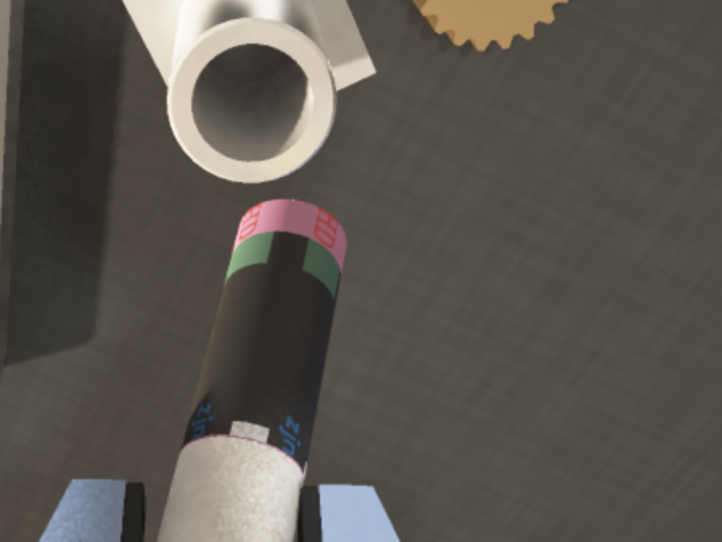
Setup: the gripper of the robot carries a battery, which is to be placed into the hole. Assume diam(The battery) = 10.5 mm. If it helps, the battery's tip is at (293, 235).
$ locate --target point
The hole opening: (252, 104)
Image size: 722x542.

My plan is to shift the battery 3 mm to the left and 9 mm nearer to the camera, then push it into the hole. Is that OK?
No. Swing the battery's rear end 14° to the right and 21° nearer to the camera, pivoting on its tip. Then make that move, and guide it straight in.
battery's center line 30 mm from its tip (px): (233, 504)
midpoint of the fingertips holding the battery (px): (221, 496)
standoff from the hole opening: 14 mm
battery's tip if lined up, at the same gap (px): (255, 151)
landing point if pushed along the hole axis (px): (286, 181)
